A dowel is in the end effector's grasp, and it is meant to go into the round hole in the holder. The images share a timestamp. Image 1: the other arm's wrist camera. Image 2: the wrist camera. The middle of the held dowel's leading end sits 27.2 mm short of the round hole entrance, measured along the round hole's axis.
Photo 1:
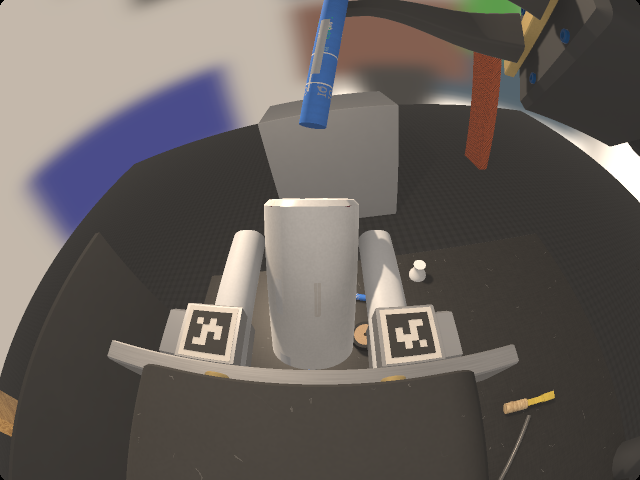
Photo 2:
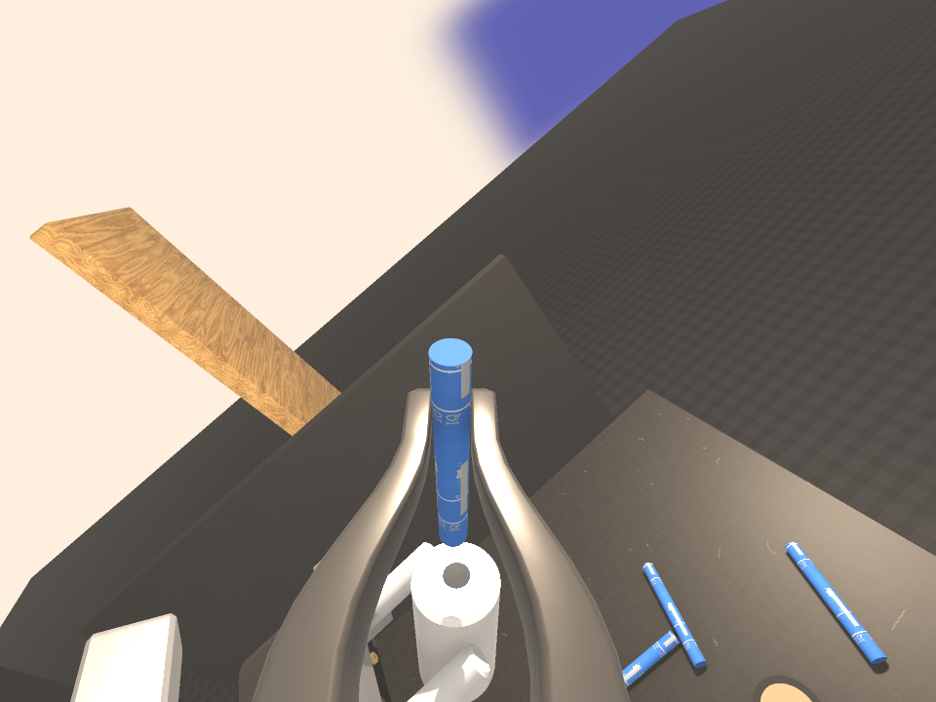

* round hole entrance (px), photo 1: [309, 198]
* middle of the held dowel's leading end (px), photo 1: [312, 125]
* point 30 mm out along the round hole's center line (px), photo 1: [309, 120]
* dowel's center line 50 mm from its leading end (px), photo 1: [332, 18]
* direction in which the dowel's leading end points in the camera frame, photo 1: [-0.15, 0.96, 0.25]
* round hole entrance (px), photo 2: [456, 575]
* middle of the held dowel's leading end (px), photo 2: [453, 532]
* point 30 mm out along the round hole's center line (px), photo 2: [455, 523]
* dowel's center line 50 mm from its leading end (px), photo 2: [451, 443]
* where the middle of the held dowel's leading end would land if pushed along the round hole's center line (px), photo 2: [454, 579]
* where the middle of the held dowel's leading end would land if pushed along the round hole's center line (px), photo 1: [312, 198]
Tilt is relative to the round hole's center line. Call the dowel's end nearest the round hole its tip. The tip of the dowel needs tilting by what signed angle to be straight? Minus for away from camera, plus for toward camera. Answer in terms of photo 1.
+4.0°
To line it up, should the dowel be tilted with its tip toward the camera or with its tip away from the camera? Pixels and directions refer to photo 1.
Tilt it 4.0° with its tip toward the camera.
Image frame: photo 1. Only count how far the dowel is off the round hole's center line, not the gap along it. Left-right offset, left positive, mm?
-1.1 mm
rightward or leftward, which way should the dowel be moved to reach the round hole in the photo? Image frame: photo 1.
leftward
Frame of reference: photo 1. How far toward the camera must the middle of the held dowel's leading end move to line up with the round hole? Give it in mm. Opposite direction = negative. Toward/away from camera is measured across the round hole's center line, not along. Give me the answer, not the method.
-1.6
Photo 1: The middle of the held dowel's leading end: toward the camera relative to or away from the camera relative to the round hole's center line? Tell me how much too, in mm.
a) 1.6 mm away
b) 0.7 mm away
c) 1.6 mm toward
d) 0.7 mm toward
c
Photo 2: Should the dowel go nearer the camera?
No
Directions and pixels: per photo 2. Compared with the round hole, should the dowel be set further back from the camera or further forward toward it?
Further back
